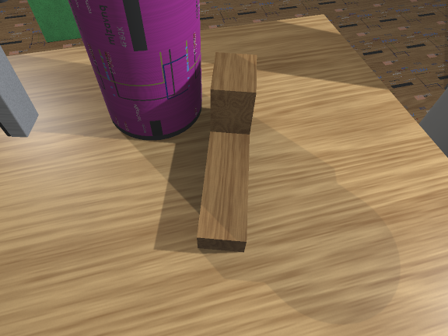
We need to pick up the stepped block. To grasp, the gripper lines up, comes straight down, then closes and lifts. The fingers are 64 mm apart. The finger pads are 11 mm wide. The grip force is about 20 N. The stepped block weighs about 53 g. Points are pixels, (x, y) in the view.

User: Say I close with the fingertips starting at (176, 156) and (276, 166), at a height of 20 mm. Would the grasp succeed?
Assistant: No.
